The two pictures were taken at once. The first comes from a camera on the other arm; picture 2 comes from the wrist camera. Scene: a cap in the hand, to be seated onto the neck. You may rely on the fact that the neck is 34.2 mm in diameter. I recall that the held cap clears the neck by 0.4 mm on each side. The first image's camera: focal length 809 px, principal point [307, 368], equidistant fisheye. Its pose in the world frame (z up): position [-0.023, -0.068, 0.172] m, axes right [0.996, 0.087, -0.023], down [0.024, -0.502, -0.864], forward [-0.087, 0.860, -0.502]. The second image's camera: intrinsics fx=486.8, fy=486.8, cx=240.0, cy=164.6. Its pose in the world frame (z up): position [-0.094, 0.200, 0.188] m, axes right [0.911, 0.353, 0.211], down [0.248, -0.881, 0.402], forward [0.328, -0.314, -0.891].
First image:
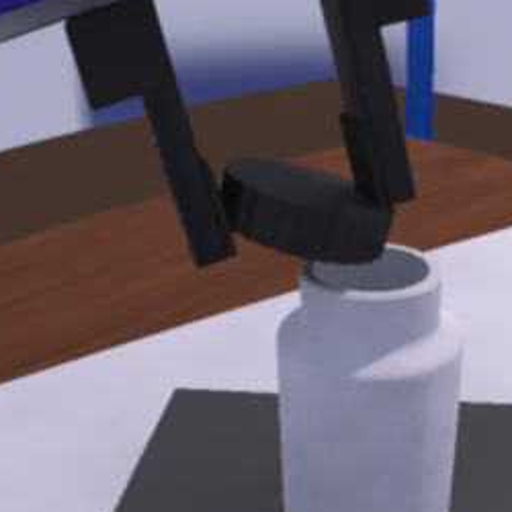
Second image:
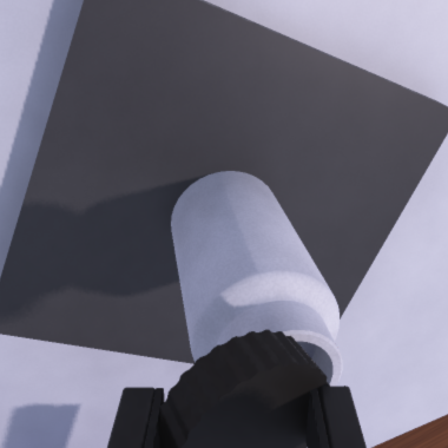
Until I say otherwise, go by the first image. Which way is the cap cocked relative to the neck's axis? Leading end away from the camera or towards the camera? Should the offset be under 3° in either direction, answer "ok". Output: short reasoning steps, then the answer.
If it were straight, the cap would be seen about 70° from end-on
It's seen about 74° from end-on
Its rear end leans 74 - 70 = 4° away from the camera, so its leading end points towards the camera
Answer: Towards

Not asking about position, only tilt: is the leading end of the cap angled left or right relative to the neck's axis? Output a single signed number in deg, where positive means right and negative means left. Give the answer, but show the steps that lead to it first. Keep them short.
Leading end at [299, 229]
10 mm back along its center line: [310, 190]
If it were straight, that would be at [298, 189]
The difference has a component of 12.0 px right
At about 4.3 px/mm, that's 12.0 / 4.3 = 2.8 mm
Its rear end leans asin(2.8 / 10) = 16° that way, so its leading end points left
Answer: -16

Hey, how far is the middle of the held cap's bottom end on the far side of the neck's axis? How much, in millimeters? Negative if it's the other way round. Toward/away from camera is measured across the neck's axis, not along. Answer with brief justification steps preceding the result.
The first image: leading end at [299, 229], neck at [371, 267]
The second image: leading end at [234, 399], neck at [284, 381]
Let g be the gap along the axis, d the offset away from the first image's camera, and s the offset to the right in the first image
s ≈ -17.1 mm
In the first image it looks 8.7 mm out along the axis: 0.92 g + 0.39 d + 0.02 s = 8.7
In the second image it looks -0.3 mm out along the axis: 0.78 g - 0.52 d + 0.36 s = -0.3
Solving: g = 8.9 mm, d = 2.1 mm
Answer: 2.1

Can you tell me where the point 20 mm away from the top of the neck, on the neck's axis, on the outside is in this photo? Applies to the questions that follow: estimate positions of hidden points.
[372, 187]

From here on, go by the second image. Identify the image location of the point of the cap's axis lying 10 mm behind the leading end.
[255, 433]

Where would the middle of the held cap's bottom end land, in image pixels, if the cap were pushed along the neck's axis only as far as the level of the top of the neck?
[227, 371]

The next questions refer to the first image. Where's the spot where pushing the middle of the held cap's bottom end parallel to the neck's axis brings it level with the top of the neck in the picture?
[300, 264]
